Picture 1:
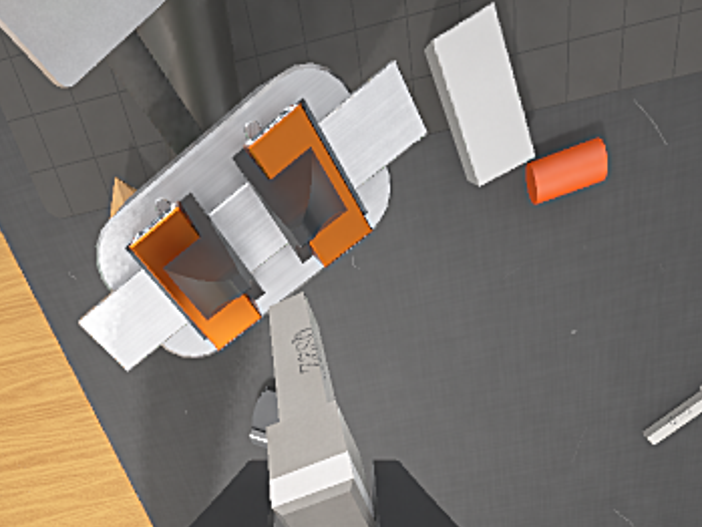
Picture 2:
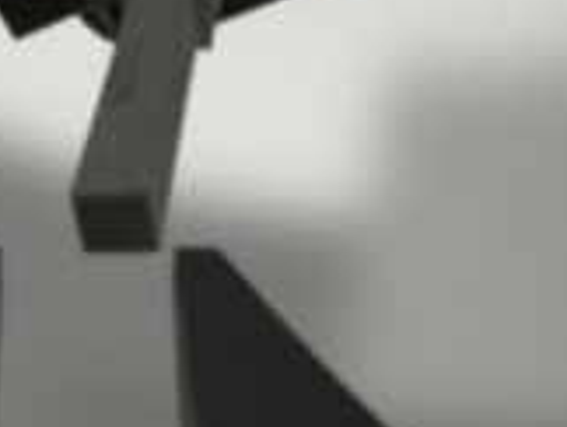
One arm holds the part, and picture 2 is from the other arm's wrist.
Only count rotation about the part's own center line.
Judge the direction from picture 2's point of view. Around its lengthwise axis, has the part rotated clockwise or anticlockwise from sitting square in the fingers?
Clockwise

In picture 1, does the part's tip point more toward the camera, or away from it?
Away

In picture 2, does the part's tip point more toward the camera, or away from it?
Toward

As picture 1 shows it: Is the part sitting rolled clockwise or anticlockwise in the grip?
Anticlockwise

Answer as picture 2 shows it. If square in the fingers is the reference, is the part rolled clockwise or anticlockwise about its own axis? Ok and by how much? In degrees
Clockwise, 21°
